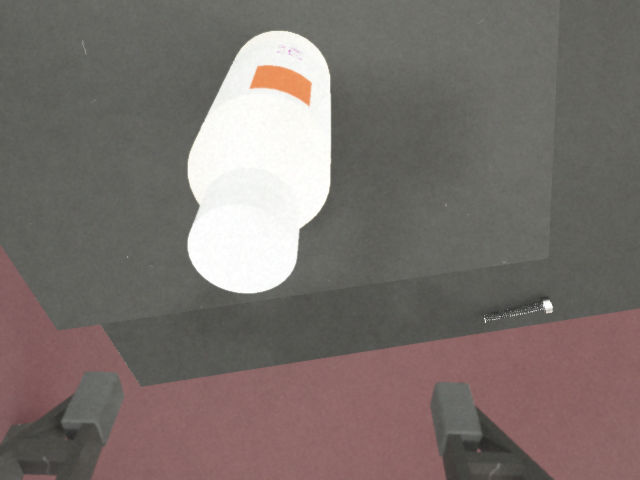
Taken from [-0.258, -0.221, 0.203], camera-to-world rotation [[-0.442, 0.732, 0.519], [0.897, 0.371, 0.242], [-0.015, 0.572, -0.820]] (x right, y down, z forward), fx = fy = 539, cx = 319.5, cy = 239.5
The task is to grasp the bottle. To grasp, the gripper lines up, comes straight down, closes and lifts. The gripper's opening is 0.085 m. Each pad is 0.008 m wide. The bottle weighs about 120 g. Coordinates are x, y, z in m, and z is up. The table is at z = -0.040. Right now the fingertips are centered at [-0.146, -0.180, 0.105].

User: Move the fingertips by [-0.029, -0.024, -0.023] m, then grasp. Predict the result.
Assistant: It's held firmly, and lifts cleanly.
